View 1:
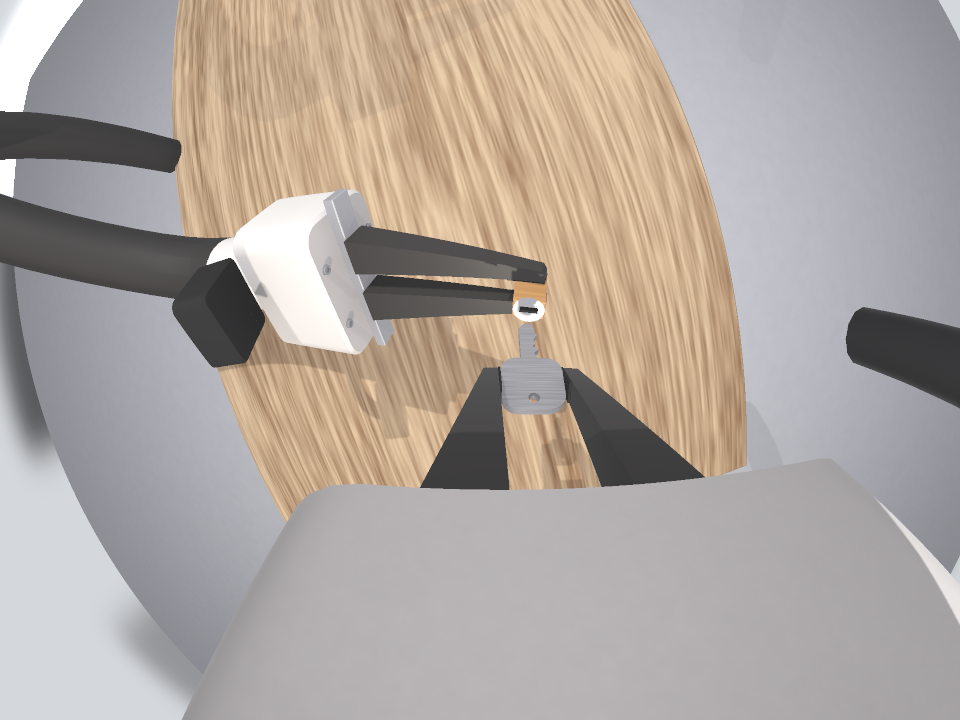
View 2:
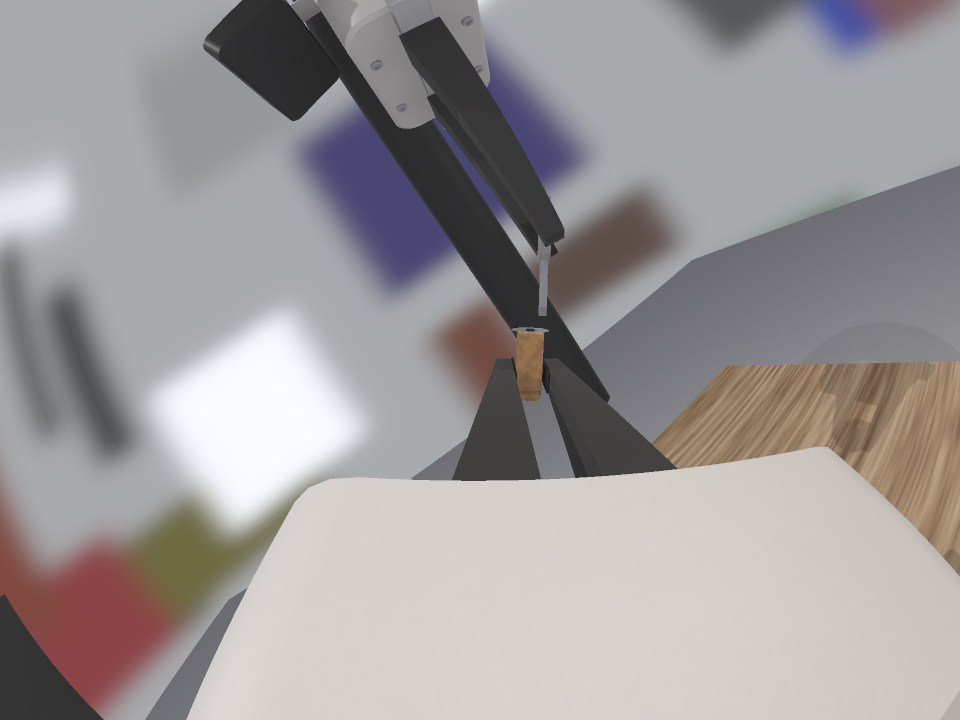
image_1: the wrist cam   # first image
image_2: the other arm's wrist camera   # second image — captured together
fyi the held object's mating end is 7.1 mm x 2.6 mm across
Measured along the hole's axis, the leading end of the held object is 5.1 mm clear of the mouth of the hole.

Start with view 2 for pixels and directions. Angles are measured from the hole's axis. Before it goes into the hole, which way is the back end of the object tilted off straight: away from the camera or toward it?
The back end is tilted 8° away from the camera.

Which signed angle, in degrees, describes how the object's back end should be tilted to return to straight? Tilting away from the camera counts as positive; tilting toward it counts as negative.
-8°
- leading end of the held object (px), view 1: (526,325)
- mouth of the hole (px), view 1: (528,310)
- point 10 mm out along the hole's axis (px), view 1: (527,326)
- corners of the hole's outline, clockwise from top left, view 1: (519,306), (538,308), (537,313), (519,311)
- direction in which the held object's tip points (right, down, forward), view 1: [0.01, -0.76, 0.65]
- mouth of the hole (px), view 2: (530,330)
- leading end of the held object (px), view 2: (542,315)
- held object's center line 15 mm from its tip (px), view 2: (543,273)
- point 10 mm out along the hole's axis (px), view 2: (531,301)
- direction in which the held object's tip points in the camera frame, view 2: [-0.03, 1.00, 0.08]
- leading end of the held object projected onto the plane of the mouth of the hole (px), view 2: (541,330)
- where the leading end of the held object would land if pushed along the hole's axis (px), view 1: (527,317)
